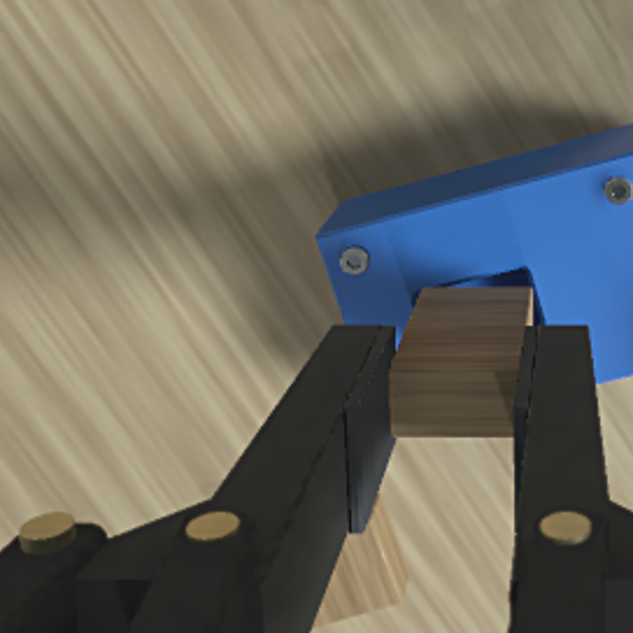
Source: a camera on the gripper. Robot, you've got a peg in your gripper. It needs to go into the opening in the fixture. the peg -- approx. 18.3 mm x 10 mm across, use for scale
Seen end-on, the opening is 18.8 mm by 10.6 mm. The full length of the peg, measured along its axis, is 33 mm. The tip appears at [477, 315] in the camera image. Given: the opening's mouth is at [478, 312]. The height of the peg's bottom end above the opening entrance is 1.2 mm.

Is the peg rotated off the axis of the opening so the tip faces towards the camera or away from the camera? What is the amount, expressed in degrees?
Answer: 0°

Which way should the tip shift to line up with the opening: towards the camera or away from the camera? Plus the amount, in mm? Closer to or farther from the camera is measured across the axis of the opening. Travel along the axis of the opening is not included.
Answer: 0 mm

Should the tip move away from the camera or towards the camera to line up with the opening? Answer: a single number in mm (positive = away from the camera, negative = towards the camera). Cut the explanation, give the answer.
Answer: 0

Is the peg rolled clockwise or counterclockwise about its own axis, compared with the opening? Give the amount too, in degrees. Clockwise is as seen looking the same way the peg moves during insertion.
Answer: 15° clockwise

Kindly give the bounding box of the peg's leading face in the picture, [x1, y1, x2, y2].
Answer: [421, 286, 533, 344]

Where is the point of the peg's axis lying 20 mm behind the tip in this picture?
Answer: [465, 365]

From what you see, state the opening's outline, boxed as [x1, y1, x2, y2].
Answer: [414, 268, 541, 355]

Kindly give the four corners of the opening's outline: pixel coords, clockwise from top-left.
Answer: [414, 297], [524, 268], [541, 327], [433, 355]

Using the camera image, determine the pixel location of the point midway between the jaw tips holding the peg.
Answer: [461, 379]

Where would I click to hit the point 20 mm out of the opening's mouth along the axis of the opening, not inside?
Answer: [465, 361]

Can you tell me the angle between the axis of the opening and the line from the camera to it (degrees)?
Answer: 22

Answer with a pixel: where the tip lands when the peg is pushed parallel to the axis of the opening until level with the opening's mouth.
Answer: [478, 312]

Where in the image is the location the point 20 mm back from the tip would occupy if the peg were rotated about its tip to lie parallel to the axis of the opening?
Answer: [465, 365]

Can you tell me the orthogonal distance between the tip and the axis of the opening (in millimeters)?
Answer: 0
